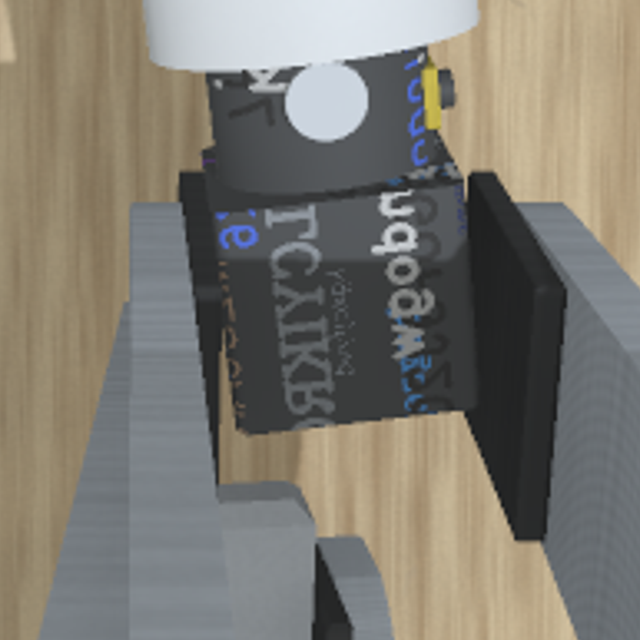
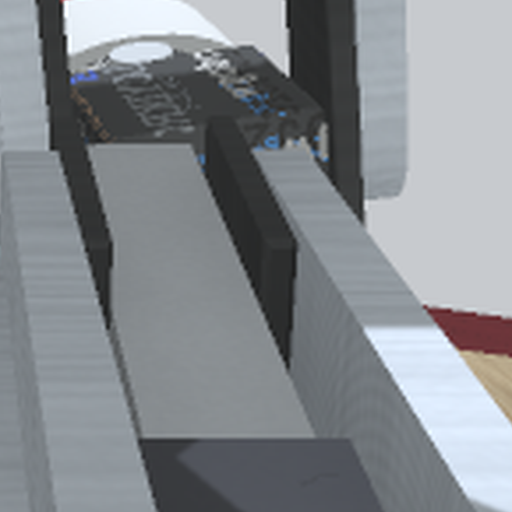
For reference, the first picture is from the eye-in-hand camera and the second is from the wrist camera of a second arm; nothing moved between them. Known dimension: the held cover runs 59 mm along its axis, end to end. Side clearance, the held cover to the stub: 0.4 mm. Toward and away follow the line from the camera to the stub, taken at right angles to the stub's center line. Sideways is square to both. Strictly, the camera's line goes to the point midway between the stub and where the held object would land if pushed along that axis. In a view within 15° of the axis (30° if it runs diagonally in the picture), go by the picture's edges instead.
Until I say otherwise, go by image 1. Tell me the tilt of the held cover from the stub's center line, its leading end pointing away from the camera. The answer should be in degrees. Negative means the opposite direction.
1
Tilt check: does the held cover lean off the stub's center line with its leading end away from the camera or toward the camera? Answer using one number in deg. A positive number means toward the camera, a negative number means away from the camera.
-1
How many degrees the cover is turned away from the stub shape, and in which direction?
7° clockwise
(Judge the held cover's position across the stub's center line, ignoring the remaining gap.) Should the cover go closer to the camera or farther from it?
Closer
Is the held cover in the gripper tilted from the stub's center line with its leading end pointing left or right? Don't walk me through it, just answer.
Right
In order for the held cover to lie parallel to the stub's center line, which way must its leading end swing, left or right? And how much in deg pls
8 deg left
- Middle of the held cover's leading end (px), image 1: (347, 379)
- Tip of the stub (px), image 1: (250, 491)
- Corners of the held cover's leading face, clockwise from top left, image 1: (225, 351), (447, 325), (483, 410), (237, 438)
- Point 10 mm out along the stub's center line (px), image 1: (253, 384)
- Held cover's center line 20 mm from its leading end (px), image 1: (326, 165)
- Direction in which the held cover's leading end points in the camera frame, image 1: [0.13, 0.94, 0.32]
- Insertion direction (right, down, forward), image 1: [0.00, 0.95, 0.31]
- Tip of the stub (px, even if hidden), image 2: (127, 173)
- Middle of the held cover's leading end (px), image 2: (223, 209)
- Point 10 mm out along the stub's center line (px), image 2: (115, 134)
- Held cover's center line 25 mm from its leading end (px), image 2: (152, 122)
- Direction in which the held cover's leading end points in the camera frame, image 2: [0.13, 0.30, -0.94]
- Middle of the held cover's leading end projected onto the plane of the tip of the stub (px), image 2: (236, 239)
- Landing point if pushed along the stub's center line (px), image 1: (344, 450)
